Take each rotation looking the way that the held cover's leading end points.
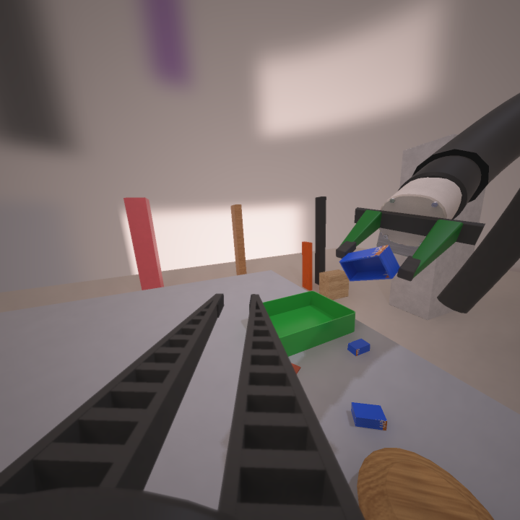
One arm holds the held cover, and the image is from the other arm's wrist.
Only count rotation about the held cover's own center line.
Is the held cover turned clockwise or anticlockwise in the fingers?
clockwise
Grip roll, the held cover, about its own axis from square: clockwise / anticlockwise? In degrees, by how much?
clockwise, 31 deg
